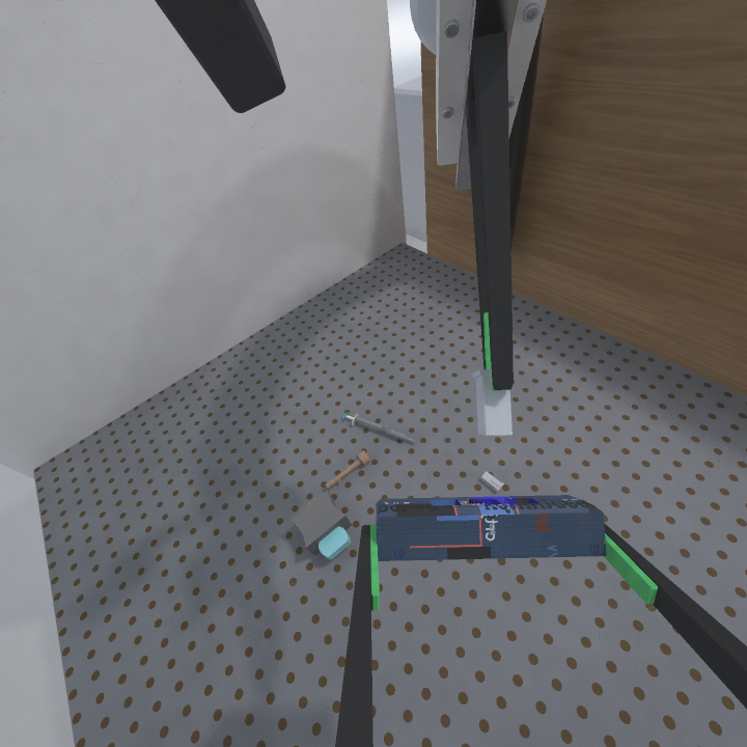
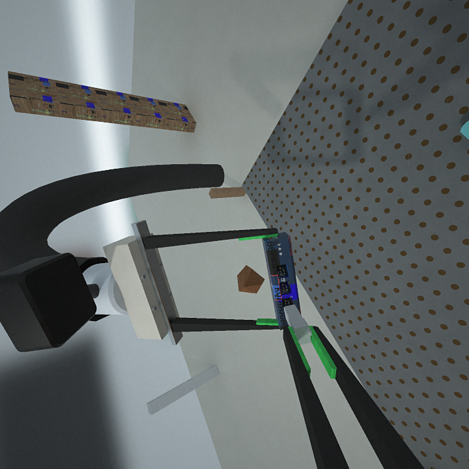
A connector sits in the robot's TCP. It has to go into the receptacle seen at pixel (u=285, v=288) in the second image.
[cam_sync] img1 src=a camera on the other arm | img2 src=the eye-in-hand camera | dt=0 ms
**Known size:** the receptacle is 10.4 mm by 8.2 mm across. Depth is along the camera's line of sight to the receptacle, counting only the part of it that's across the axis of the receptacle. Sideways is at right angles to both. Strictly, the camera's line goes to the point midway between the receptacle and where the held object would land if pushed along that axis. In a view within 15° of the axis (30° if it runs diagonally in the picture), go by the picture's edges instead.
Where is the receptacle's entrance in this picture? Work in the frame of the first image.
(483, 501)
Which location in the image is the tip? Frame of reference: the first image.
(494, 435)
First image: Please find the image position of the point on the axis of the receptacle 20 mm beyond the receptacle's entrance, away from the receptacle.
(480, 445)
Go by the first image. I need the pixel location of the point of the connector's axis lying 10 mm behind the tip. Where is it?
(493, 407)
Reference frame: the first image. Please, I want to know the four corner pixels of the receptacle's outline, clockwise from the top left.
(465, 499), (493, 498), (502, 504), (471, 504)
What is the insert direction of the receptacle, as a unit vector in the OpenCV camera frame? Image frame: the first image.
[0.02, 1.00, -0.08]
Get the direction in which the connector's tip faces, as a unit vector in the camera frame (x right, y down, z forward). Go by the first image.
[0.02, 1.00, -0.10]
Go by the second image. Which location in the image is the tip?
(290, 311)
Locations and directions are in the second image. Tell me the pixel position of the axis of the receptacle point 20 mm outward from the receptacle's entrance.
(293, 302)
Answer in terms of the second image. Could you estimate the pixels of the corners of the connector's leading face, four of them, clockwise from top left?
(283, 306), (294, 303), (297, 316), (285, 319)
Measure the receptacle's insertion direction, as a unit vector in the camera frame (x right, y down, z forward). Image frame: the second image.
[-0.03, -0.26, 0.96]
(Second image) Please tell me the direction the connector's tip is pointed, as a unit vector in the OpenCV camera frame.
[-0.05, -0.26, 0.96]
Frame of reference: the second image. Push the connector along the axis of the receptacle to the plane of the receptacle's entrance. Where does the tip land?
(281, 293)
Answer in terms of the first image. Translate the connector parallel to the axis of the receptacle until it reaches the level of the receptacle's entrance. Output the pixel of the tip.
(498, 504)
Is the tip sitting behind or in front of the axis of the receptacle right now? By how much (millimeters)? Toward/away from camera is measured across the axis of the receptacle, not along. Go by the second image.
2.8 mm behind
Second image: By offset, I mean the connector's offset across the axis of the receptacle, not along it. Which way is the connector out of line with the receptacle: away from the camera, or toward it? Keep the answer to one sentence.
It is out of line away from the camera.
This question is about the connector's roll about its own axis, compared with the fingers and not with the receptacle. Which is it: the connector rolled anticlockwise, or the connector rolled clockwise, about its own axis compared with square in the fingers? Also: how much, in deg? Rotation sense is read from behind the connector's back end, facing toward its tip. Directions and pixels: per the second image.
11.9 degrees anticlockwise
